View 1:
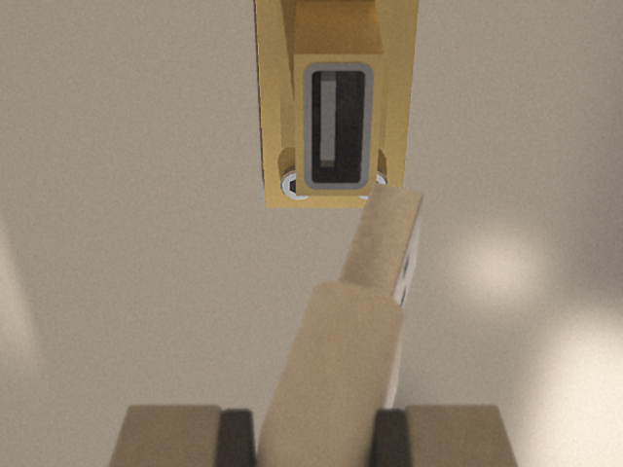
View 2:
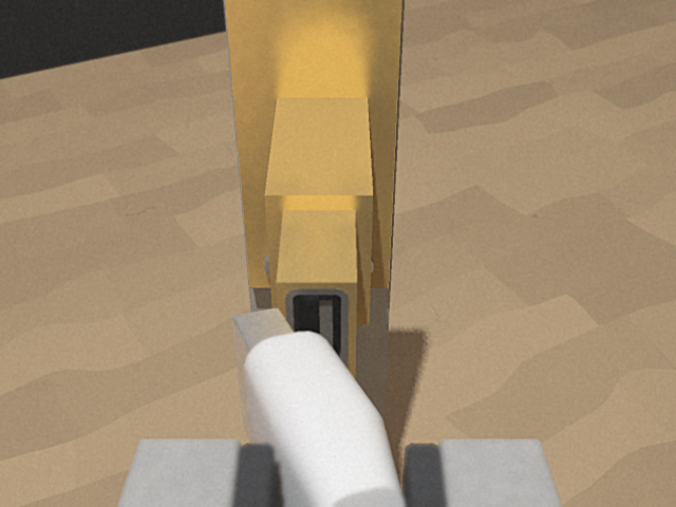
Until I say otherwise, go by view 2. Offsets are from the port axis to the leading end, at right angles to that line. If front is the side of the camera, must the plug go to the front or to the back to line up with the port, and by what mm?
To the back, 4.4 mm.
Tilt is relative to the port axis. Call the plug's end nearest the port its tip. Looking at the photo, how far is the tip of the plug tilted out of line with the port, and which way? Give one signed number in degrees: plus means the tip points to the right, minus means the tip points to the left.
-16°
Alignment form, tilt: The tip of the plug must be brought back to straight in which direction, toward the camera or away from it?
The tip must be brought back 20° toward the camera.
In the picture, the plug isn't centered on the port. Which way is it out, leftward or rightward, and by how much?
Leftward, 5.6 mm
